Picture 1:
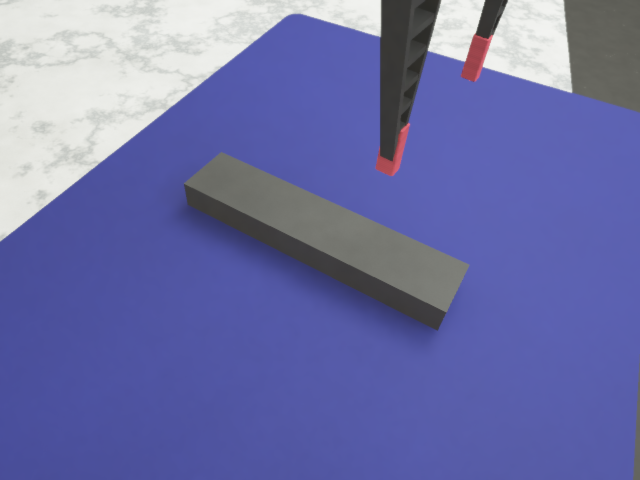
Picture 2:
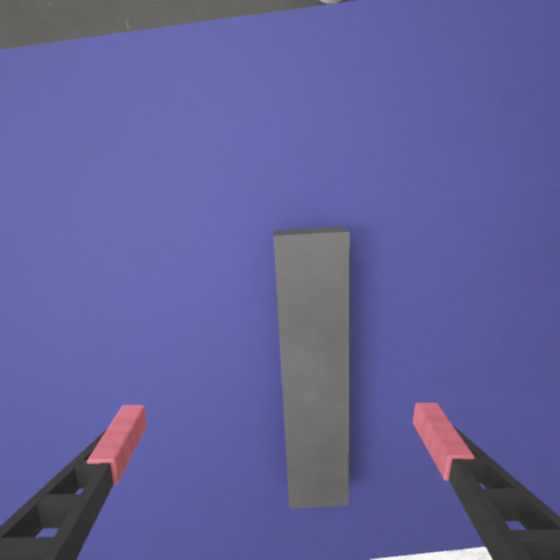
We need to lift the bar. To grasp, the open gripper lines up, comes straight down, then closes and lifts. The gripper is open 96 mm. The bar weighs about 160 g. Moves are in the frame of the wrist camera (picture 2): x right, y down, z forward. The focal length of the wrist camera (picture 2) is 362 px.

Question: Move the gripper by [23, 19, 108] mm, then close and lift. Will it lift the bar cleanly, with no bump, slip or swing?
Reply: Yes

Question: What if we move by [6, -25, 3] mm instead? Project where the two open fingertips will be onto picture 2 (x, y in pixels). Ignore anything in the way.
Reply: [165, 345] and [425, 343]

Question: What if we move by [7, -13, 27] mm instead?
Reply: [186, 362] and [407, 361]

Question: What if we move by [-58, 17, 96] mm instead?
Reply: [110, 384] and [264, 383]

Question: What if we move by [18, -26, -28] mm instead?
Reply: [172, 360] and [513, 358]
